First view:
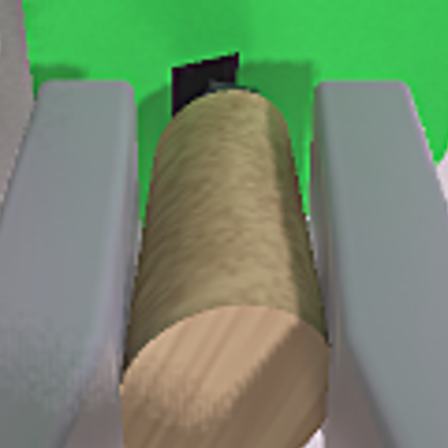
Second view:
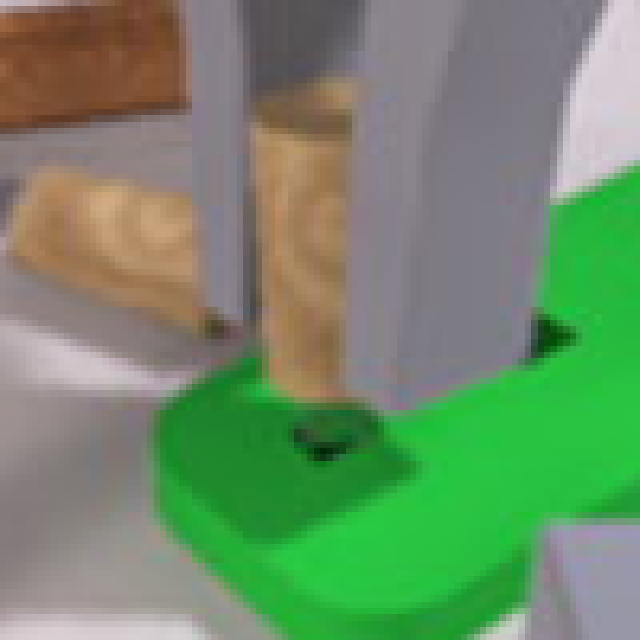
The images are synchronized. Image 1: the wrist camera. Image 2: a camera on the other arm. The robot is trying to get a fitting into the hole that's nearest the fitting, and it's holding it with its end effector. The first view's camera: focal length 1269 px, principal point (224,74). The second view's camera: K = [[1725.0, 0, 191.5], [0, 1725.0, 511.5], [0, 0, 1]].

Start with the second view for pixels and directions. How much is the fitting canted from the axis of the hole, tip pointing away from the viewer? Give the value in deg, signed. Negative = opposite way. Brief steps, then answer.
If it were straight, the fitting would be seen about 49° from end-on
It's seen about 58° from end-on
Its back end leans 58 - 49 = 9° away from the viewer, so its tip points toward the viewer
Final answer: -9
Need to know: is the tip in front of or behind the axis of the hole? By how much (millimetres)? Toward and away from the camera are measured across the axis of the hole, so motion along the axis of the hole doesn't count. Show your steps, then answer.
The second view: tip at (335,432), hole at (334,431)
The first view: tip at (220,111), hole at (204,95)
Let g be the gap along the axis, d the offset away from the second view's camera, and s the offset to the right in the second view
s ≈ 0.2 mm
In the second view it looks -0.1 mm out along the axis: 0.76 g + 0.65 d = -0.1
In the first view it looks 1.7 mm out along the axis: 0.66 g - 0.57 d - 0.49 s = 1.7
Solving: g = 1.3 mm, d = -1.7 mm
Final answer: In front, 1.7 mm
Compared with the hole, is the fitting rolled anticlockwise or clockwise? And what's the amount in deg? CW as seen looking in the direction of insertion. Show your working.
Across its tip, its midline runs from (301,437) to (370,427)
Matched to the hole, that would run from (308,444) to (362,420)
So it's rolled about 23° clockwise
Final answer: Clockwise, 23°
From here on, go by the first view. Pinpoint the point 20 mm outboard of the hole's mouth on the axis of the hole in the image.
(231,249)
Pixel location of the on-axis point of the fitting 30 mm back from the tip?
(224,339)
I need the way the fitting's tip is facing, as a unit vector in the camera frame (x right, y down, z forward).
[-0.01, -0.56, 0.83]
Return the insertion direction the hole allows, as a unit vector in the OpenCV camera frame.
[-0.12, -0.64, 0.76]
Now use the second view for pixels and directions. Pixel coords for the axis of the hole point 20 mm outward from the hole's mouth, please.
(340,279)
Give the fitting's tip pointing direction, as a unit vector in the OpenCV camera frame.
[0.01, 0.82, 0.57]
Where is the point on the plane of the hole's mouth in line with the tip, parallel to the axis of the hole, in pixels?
(335,441)
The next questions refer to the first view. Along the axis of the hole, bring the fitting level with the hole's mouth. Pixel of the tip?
(218,102)
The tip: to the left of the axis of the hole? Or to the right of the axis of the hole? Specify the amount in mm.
Right, 1.2 mm
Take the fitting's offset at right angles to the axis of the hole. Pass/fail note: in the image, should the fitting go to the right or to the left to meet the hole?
To the left
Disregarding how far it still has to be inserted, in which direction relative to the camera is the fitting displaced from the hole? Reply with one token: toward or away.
away
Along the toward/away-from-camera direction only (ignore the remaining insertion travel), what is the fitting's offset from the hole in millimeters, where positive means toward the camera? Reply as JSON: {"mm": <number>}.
{"mm": -1.1}
